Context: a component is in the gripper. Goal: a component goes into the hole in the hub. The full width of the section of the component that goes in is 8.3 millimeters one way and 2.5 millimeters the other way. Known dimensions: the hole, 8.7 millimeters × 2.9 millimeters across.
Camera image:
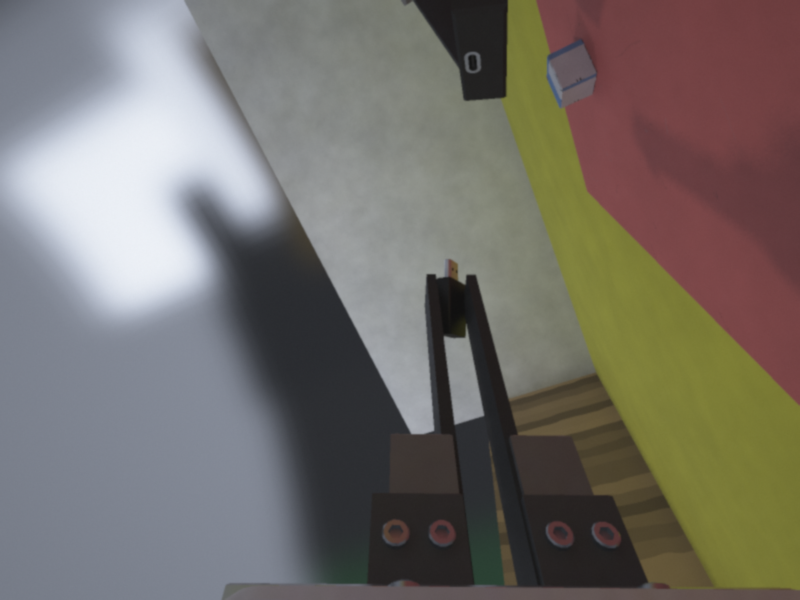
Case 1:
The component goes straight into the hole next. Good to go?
Not yet. Swing the component's tail end 2° left, pivoting on its tip. Roll it 16° clockwise, as seen from its tail end. Shift the component 5 mm right and 10 mm closer to the camera. Then push it straight in.

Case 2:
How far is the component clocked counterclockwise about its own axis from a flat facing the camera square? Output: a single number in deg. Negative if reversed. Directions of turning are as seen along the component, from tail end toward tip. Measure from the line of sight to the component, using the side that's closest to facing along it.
22

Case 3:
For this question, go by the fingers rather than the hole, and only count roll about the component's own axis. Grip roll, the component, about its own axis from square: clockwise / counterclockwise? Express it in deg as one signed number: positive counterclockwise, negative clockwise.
29
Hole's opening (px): (472, 62)
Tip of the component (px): (451, 261)
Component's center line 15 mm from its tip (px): (451, 304)
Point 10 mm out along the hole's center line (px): (472, 89)
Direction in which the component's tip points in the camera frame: [0.01, -0.98, 0.18]
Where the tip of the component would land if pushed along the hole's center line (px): (457, 81)
